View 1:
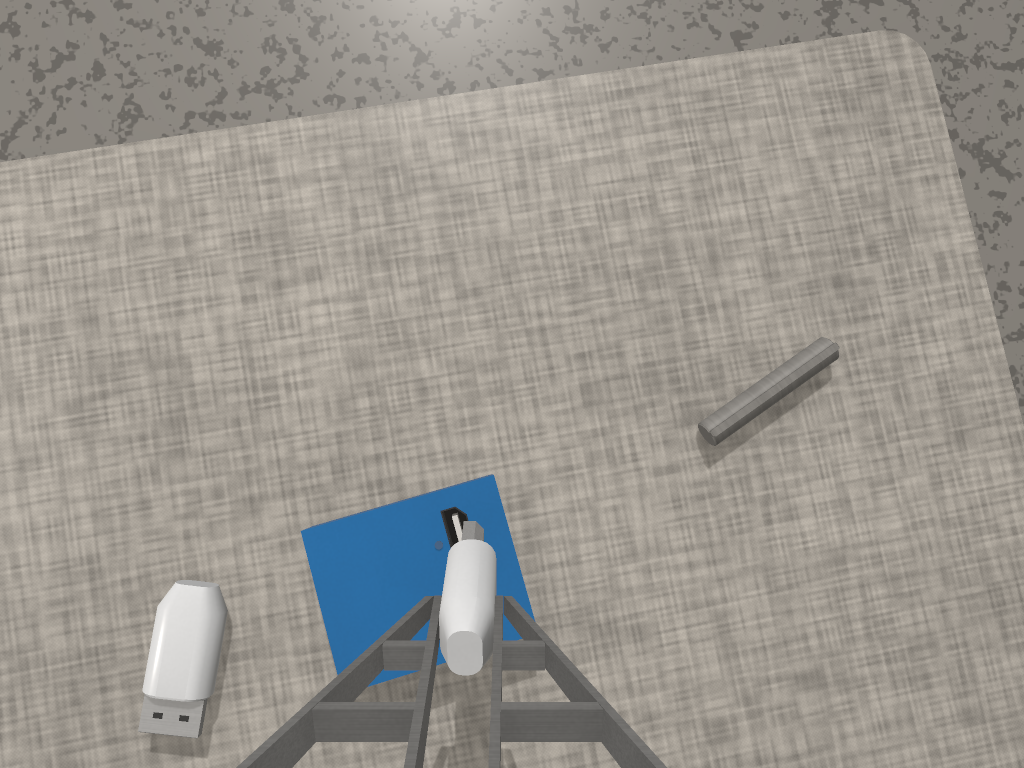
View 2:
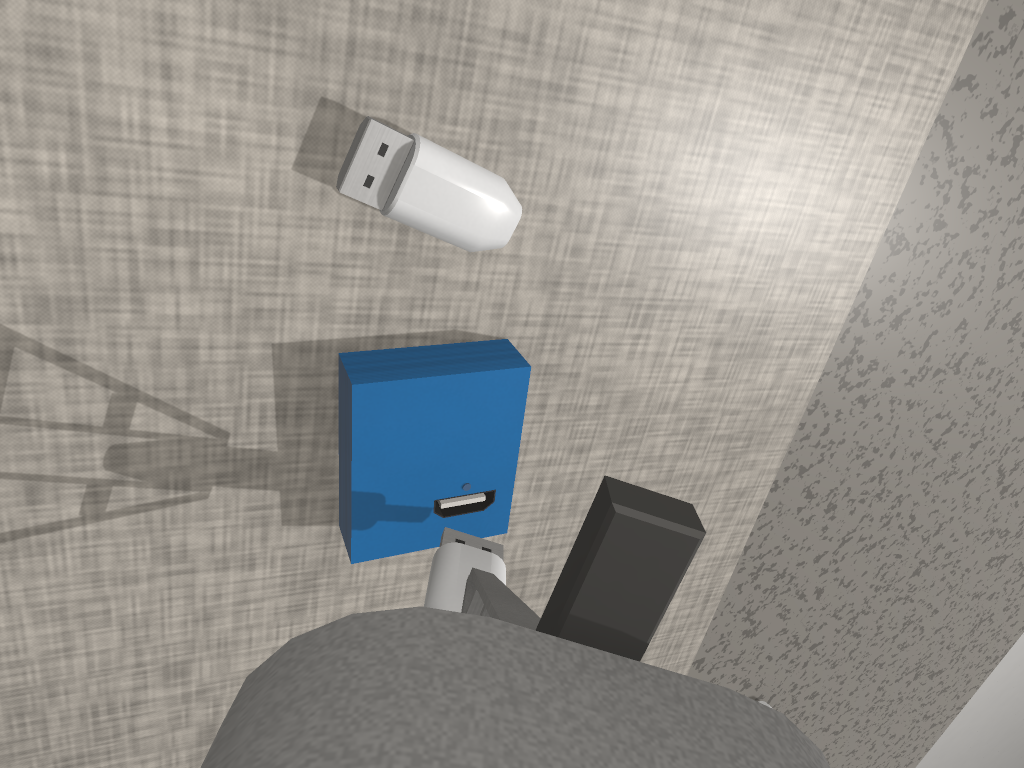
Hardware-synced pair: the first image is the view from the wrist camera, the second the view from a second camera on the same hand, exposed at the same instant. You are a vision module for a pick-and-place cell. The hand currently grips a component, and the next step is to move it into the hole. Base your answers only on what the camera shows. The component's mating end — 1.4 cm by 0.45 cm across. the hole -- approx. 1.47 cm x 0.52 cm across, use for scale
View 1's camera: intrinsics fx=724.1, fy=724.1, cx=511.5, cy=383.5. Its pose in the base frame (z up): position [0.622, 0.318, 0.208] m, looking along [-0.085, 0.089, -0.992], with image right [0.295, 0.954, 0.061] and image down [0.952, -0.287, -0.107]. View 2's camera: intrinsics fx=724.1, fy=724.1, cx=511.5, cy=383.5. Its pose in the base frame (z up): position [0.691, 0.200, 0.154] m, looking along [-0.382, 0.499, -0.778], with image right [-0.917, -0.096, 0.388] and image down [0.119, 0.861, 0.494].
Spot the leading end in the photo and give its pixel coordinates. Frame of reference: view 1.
(474, 547)

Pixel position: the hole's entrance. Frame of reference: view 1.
(460, 538)

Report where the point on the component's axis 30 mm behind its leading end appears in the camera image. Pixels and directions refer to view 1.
(466, 634)

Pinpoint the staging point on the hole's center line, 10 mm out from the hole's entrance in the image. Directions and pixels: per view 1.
(460, 543)

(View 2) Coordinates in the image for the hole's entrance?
(464, 504)

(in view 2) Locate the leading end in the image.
(471, 543)

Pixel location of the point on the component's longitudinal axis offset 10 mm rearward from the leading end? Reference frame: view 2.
(468, 568)

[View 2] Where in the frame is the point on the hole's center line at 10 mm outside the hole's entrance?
(479, 532)

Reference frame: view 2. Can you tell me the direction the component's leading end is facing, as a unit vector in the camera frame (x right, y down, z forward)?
[0.00, -0.34, 0.94]

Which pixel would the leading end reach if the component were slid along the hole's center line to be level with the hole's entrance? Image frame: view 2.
(456, 515)

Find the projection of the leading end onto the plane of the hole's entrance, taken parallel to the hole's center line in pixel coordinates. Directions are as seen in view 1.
(474, 542)

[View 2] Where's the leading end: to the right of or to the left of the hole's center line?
left

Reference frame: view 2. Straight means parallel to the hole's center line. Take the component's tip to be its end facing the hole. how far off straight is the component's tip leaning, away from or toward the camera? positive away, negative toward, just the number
+20°

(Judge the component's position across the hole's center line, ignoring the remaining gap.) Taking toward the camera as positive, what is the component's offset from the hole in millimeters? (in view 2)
-1.8 mm

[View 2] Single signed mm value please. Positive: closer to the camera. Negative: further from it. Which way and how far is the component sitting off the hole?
-1.8

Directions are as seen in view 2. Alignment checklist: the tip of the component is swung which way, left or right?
right

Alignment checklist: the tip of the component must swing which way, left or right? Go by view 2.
left

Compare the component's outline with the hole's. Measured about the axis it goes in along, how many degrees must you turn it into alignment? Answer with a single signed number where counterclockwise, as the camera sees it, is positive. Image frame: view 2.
+15 degrees

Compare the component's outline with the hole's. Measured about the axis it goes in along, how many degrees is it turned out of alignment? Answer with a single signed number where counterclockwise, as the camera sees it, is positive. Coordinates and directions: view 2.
-15 degrees
